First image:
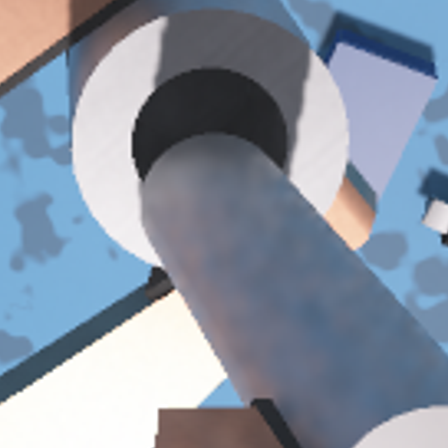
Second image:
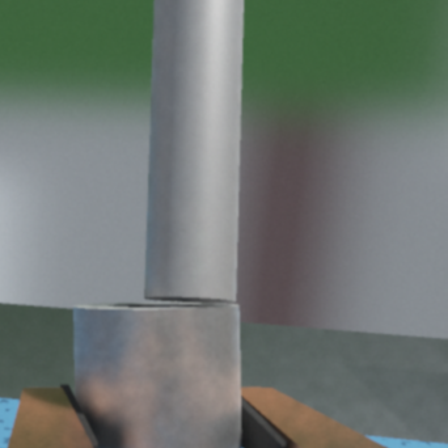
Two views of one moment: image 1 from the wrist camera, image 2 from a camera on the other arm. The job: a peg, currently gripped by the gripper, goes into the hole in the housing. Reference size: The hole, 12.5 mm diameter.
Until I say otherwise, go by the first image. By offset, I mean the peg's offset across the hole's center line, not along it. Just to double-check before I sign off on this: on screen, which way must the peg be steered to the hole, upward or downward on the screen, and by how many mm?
Upward, 4.8 mm

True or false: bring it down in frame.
False

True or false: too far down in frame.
True

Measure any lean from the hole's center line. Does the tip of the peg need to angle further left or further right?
Further right

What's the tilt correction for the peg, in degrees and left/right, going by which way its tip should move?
6° right
